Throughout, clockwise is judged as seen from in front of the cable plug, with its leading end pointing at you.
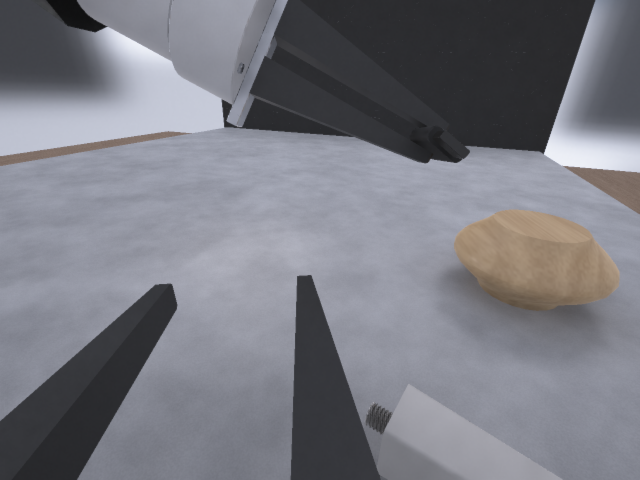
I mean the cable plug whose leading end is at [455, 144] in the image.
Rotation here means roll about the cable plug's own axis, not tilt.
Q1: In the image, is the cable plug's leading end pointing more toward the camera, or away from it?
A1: Toward
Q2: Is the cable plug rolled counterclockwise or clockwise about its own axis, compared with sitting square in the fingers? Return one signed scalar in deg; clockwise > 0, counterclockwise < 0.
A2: 9.9
